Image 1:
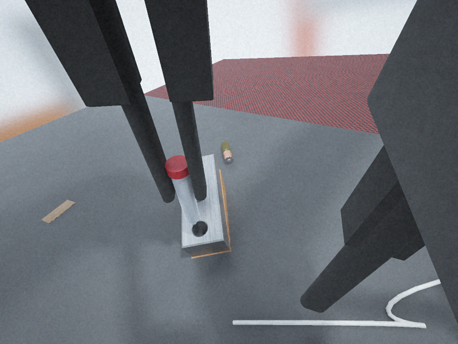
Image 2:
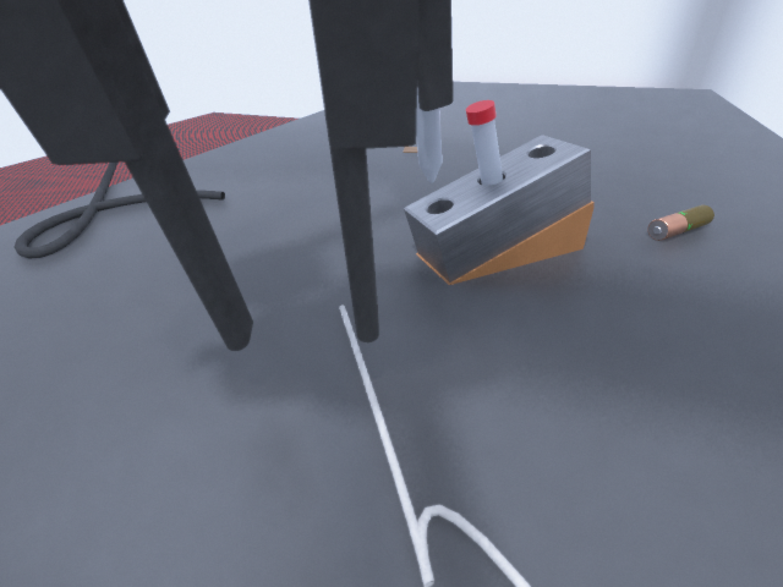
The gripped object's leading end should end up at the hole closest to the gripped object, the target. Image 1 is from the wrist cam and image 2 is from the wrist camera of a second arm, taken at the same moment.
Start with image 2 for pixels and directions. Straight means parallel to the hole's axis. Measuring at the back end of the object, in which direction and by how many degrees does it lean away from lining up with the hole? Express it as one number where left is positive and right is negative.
-10°

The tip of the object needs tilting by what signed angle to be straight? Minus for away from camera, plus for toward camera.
+5°
